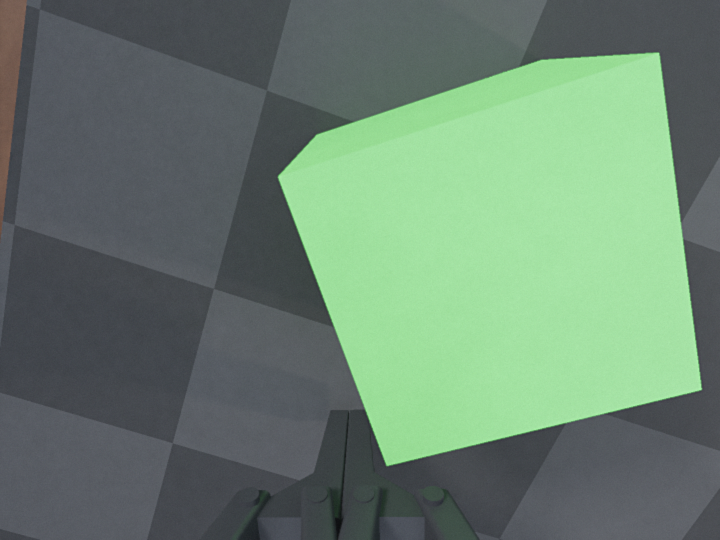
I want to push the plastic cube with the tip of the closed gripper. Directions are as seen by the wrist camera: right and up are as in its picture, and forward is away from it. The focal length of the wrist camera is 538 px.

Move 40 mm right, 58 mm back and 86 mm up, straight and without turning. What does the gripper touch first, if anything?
The plastic cube

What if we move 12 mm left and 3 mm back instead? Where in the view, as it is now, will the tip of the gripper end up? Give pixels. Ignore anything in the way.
(306, 431)

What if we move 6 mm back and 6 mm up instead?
(350, 413)
